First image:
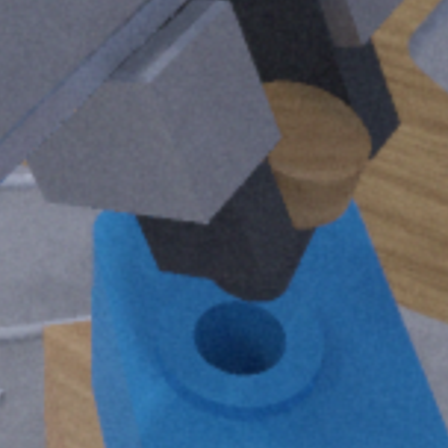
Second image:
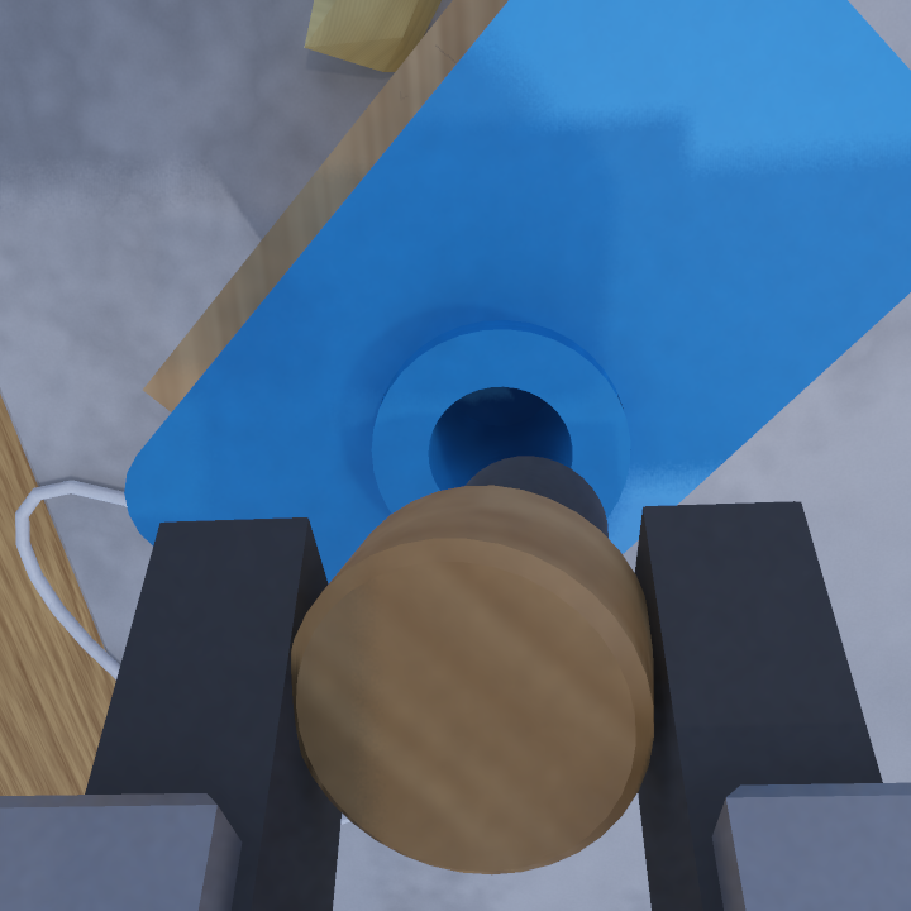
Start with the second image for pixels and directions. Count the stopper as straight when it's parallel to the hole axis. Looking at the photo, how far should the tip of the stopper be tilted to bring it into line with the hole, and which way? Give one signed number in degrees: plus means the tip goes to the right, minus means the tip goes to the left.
-8°

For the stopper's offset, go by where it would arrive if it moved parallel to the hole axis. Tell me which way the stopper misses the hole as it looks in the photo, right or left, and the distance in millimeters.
Right, 2.6 millimeters

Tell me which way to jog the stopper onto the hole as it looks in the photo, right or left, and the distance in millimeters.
Left, 2.6 millimeters

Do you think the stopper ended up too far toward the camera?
Yes

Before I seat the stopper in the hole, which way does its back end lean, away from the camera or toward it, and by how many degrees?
Toward the camera, by 7 degrees.
